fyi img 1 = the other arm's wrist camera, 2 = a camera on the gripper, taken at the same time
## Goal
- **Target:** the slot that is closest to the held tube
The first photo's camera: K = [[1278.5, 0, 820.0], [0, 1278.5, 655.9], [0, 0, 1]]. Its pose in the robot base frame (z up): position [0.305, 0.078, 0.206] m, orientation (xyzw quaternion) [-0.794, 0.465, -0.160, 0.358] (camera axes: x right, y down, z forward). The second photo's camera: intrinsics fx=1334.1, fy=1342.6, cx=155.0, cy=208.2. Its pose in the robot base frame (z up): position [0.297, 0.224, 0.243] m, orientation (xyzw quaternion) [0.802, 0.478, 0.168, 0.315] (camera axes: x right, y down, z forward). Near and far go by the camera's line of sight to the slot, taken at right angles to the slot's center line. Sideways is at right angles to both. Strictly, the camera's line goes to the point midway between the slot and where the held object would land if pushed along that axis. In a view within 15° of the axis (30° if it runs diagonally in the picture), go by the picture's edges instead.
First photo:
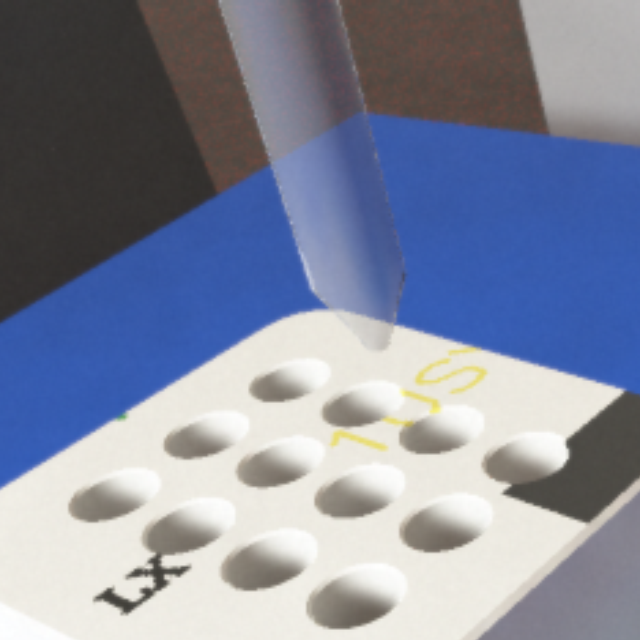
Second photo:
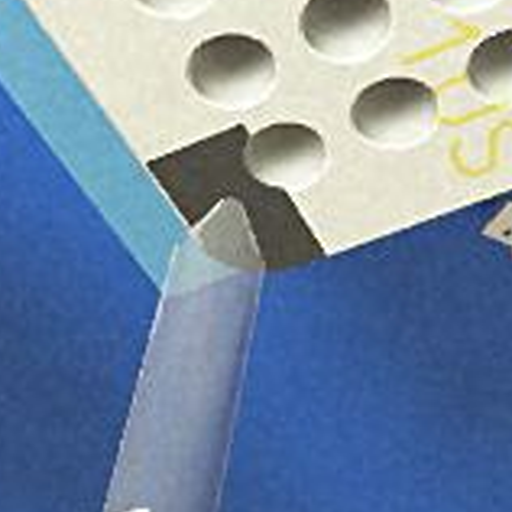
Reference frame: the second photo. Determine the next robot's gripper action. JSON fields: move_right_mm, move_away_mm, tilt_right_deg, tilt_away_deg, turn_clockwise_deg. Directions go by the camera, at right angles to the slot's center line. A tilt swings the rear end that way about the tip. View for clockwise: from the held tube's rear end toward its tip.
{"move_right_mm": 0.3, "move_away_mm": 0.5, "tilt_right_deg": 10, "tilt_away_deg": -2, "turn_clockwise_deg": 0}
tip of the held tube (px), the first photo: [377, 345]
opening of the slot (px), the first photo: [446, 522]
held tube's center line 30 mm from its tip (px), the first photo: [296, 59]
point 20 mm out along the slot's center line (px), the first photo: [393, 373]
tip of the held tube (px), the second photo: [231, 206]
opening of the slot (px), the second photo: [232, 72]
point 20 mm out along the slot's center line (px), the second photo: [234, 185]
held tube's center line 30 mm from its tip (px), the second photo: [176, 442]
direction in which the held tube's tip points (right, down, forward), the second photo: [0.20, -0.68, 0.70]
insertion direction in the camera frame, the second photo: [0.03, -0.67, 0.74]
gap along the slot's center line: 23.8 mm
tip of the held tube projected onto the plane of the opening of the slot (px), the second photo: [229, 68]
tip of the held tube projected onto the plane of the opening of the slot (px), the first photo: [442, 525]
